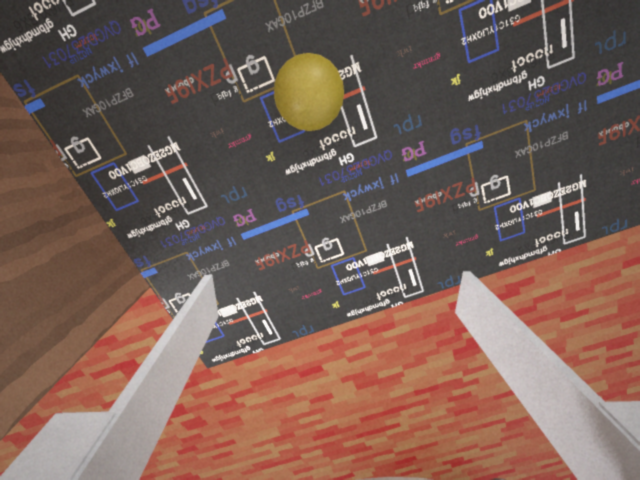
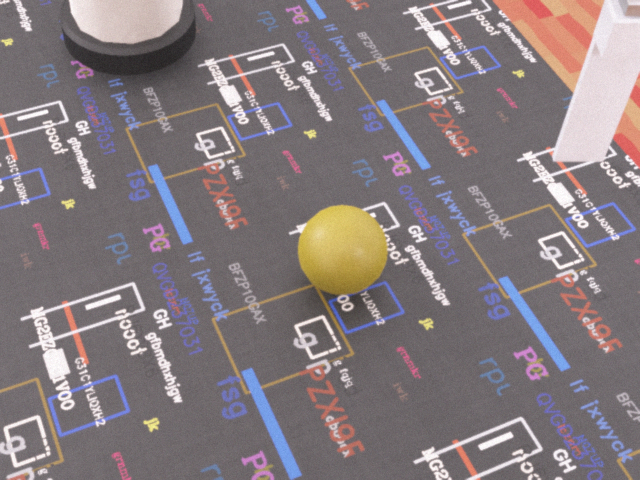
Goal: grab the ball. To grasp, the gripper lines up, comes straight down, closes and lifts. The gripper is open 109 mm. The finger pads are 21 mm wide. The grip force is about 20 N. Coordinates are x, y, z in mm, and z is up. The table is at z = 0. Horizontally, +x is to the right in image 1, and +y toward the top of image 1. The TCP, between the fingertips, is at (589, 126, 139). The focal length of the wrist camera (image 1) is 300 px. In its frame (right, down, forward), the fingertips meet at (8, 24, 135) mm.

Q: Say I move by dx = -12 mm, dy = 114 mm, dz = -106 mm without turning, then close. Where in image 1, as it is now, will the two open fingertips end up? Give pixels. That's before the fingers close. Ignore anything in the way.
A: (225, 50) and (396, 50)

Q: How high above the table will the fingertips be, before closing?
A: 33 mm

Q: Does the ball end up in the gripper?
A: No
